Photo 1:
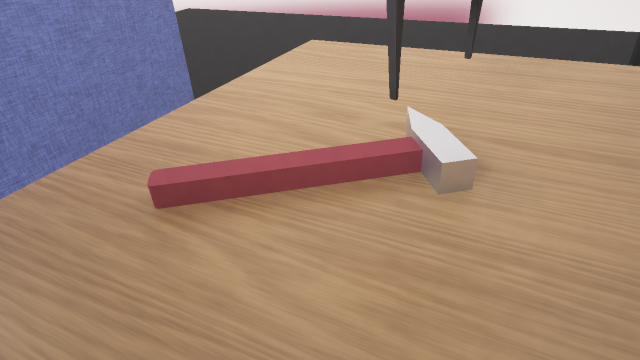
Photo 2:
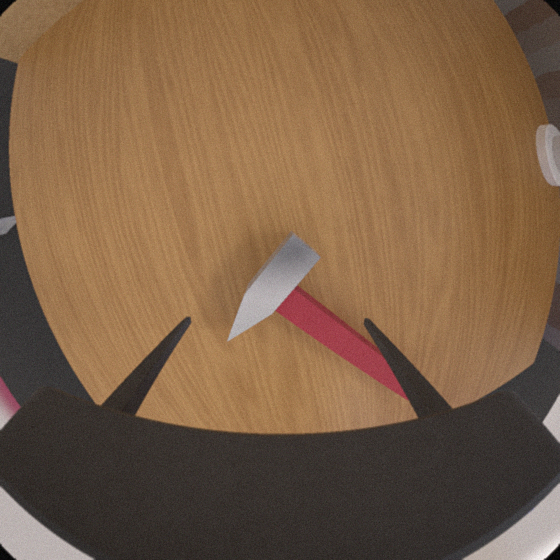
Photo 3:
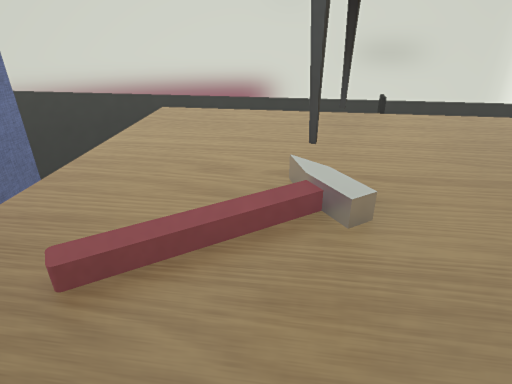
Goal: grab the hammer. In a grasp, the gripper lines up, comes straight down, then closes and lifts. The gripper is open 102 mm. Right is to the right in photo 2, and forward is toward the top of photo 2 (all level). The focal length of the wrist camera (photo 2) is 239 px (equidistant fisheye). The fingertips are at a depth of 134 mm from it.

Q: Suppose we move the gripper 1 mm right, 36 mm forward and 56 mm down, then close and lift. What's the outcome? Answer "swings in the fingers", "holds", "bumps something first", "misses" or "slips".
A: slips

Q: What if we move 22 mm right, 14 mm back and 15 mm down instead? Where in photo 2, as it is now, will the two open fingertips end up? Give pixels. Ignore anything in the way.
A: (232, 328) and (383, 327)

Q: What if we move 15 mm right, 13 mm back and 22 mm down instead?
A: (224, 322) and (370, 322)

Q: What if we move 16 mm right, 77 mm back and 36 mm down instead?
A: (237, 379) and (354, 378)

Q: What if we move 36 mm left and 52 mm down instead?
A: (172, 288) and (297, 290)

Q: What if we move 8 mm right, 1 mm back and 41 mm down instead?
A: (219, 295) and (356, 296)

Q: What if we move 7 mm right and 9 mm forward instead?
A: (199, 305) and (376, 307)

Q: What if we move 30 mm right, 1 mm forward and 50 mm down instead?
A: (249, 289) and (378, 290)
